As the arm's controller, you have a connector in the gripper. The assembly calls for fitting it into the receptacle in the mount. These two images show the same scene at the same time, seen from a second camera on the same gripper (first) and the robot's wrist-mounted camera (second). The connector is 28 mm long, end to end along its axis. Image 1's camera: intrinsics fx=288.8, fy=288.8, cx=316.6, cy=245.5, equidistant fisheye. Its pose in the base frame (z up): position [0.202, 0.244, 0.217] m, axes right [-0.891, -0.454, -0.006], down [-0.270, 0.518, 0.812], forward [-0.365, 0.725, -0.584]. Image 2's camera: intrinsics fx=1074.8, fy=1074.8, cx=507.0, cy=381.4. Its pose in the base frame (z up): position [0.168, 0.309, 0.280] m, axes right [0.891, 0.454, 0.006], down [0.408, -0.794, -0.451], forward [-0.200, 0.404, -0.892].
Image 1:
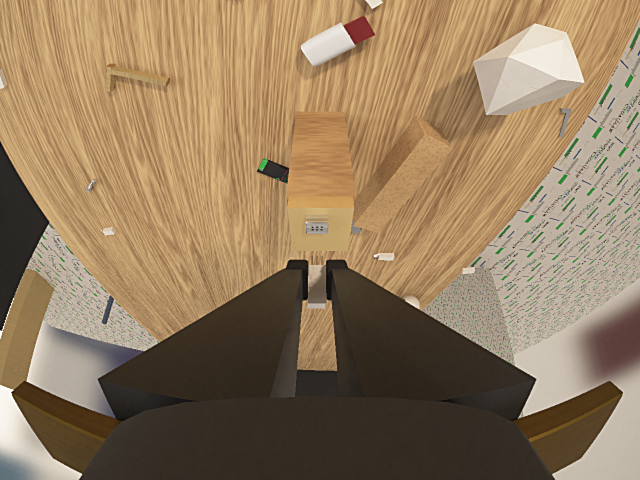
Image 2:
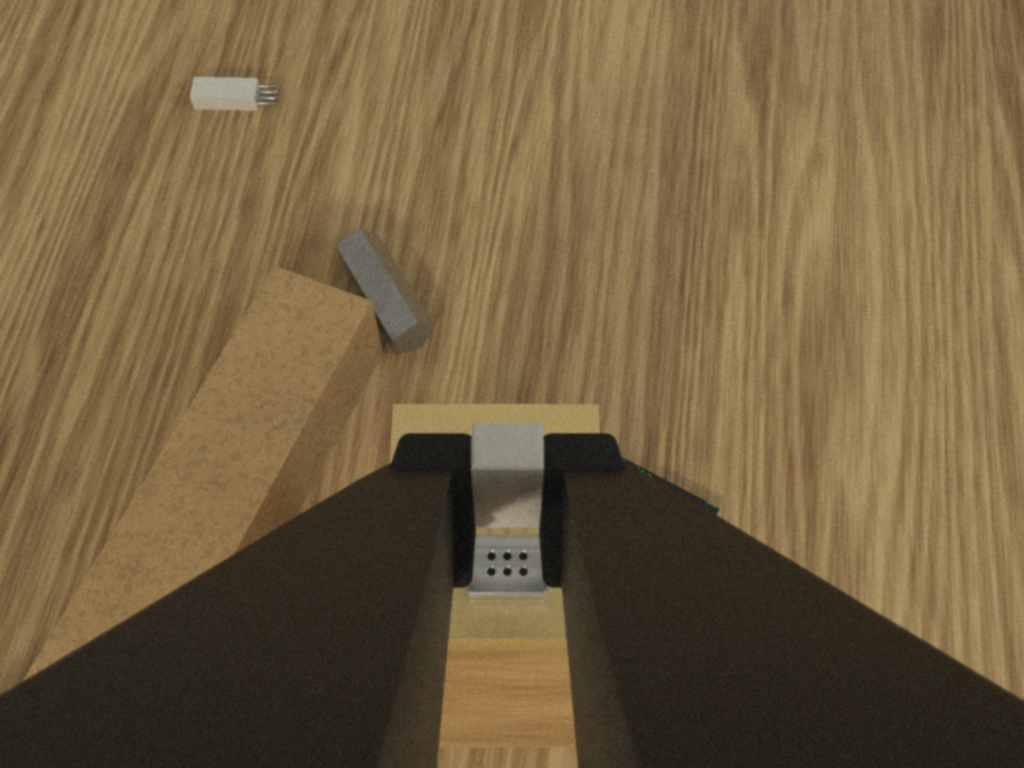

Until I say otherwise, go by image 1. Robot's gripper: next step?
It's lined up and straight, so slide it straight in.
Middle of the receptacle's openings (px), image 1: [317, 228]
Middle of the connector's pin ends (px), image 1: [317, 257]
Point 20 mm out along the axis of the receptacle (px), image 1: [316, 258]
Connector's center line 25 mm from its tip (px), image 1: [317, 301]
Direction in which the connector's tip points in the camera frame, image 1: [0.00, -0.81, 0.58]
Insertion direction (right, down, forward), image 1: [0.01, -0.81, 0.58]
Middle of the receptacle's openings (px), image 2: [507, 563]
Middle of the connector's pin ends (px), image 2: [507, 522]
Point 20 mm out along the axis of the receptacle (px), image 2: [508, 521]
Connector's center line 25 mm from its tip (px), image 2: [507, 453]
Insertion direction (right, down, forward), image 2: [-0.01, 0.45, 0.89]
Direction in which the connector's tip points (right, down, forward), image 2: [0.00, 0.45, 0.89]
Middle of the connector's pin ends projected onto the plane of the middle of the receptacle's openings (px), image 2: [506, 562]
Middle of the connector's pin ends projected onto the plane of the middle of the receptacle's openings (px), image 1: [317, 228]
